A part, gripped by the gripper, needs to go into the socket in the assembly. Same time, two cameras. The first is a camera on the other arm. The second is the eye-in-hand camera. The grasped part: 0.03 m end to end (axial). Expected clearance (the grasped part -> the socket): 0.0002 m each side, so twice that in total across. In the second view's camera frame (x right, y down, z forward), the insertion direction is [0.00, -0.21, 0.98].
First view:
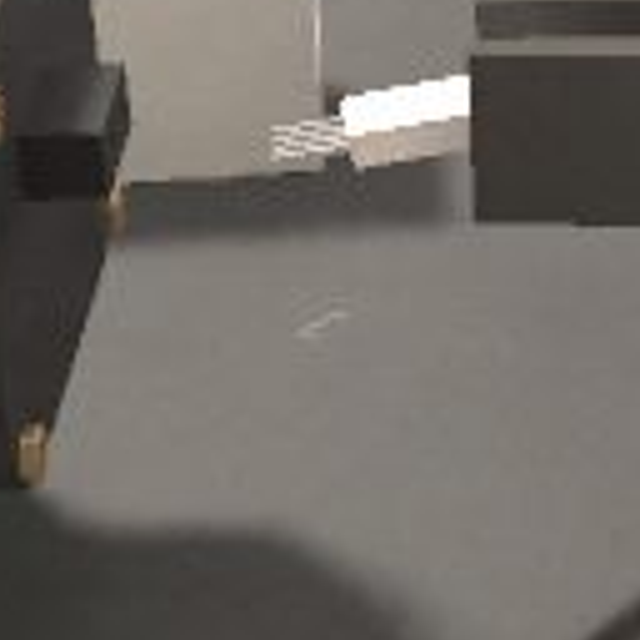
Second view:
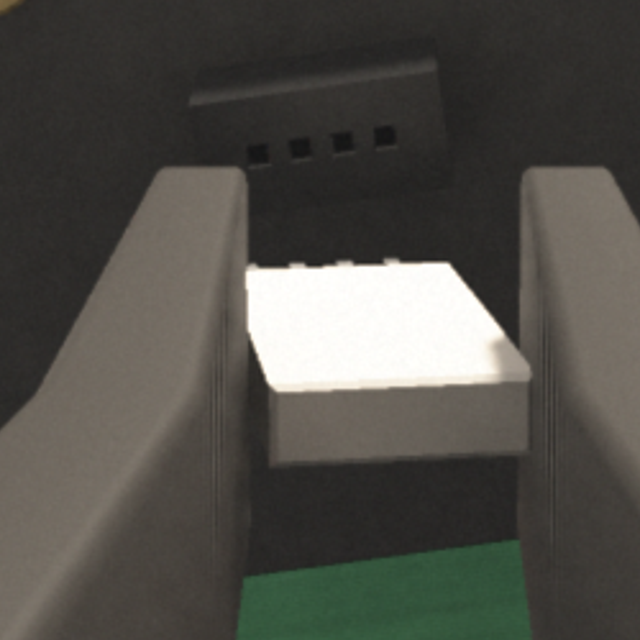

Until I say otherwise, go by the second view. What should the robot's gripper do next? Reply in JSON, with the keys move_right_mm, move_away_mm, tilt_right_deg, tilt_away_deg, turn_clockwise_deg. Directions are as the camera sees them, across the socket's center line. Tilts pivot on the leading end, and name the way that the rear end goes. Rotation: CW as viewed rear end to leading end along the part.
{"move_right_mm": -0.5, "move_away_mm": -2.2, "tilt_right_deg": -7, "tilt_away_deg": 8, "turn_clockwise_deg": -8}
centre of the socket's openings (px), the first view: [116, 130]
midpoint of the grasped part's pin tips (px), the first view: [272, 147]
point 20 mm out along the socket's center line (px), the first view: [315, 127]
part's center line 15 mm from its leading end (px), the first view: [420, 120]
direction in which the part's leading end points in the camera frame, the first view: [-0.98, 0.18, 0.01]
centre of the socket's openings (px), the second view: [321, 146]
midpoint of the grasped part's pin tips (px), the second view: [320, 269]
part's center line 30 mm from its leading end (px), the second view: [403, 419]
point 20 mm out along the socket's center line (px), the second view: [312, 257]
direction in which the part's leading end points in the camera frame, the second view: [-0.14, -0.08, 0.99]
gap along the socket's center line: 15.6 mm
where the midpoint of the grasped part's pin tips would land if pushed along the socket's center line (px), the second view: [326, 182]
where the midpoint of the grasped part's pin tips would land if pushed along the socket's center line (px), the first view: [119, 149]
